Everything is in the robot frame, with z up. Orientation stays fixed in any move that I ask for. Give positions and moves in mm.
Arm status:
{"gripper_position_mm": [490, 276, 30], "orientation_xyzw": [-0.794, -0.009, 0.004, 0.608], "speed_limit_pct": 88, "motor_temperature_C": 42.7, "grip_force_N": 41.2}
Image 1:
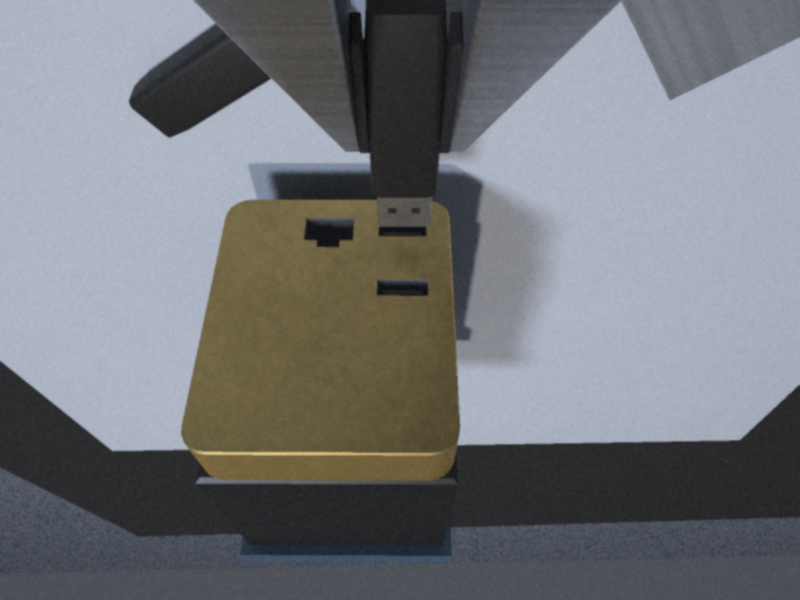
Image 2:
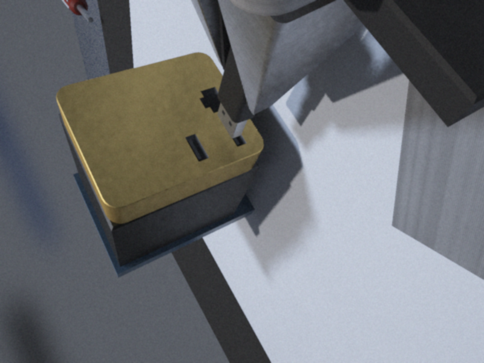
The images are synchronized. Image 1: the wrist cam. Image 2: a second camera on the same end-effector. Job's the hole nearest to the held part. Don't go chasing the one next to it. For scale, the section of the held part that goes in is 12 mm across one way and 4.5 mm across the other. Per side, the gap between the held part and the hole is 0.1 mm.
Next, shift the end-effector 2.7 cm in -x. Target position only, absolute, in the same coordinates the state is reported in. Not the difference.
[463, 276, 30]
